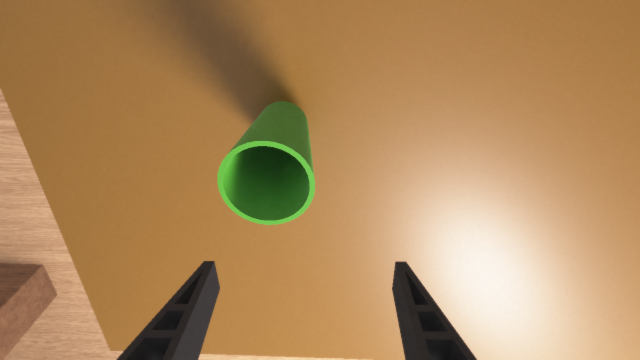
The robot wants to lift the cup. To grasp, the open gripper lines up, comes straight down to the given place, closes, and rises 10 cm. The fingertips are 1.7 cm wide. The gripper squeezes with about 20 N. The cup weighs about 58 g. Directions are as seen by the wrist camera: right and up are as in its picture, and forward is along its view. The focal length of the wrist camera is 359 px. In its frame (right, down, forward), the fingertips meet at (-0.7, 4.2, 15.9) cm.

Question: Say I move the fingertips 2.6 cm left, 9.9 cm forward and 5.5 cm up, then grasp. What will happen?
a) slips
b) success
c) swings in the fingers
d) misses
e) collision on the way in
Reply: b

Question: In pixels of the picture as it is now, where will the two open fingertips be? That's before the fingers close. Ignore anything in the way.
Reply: (220, 162) and (328, 162)

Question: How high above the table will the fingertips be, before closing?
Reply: 7.7 cm
